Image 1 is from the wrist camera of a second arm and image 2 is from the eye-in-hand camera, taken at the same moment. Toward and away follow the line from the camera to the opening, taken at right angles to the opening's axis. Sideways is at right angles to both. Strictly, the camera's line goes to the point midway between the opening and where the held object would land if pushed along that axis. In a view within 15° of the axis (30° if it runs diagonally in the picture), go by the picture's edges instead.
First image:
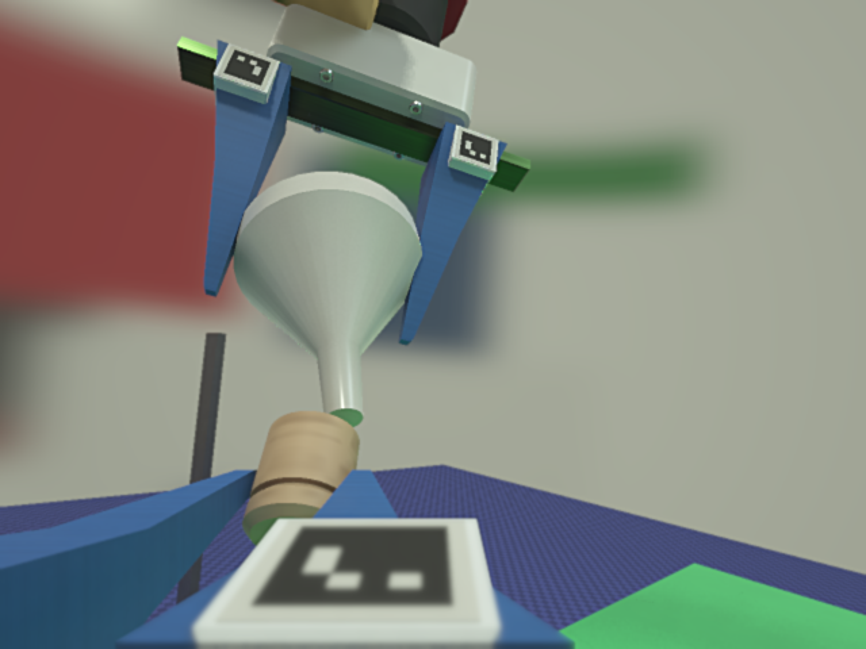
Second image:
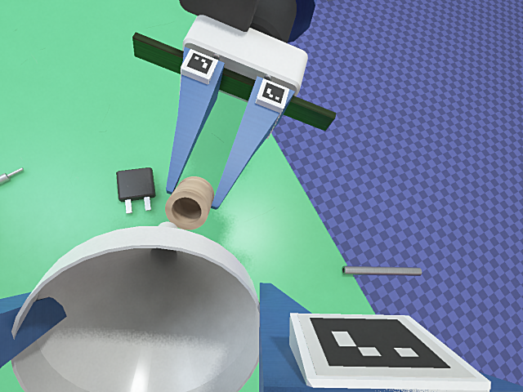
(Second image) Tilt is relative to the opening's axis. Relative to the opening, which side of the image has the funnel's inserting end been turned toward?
Left

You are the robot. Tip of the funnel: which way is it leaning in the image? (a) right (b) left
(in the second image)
b

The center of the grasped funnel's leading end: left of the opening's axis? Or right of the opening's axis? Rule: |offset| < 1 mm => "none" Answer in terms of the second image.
Left

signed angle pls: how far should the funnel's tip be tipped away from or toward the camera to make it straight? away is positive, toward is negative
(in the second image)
-8°

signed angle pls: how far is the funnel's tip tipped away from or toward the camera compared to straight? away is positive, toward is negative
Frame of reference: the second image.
+8°

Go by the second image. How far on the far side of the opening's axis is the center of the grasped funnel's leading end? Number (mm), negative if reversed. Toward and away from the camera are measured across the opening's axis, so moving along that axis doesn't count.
8
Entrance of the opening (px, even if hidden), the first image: [314, 439]
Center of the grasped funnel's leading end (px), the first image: [343, 419]
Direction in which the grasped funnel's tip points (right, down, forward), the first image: [0.18, 0.72, -0.67]
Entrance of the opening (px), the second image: [186, 211]
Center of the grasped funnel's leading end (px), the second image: [167, 231]
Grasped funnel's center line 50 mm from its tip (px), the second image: [156, 301]
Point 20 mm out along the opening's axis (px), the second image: [176, 230]
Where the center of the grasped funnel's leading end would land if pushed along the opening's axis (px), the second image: [173, 220]
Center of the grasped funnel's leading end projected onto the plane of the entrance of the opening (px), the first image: [337, 457]

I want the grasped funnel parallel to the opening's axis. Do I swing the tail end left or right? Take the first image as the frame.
Right

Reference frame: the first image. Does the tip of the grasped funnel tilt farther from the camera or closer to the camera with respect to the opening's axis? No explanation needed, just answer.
Farther

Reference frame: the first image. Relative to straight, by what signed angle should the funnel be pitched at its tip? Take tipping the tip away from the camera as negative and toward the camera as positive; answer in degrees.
+3°
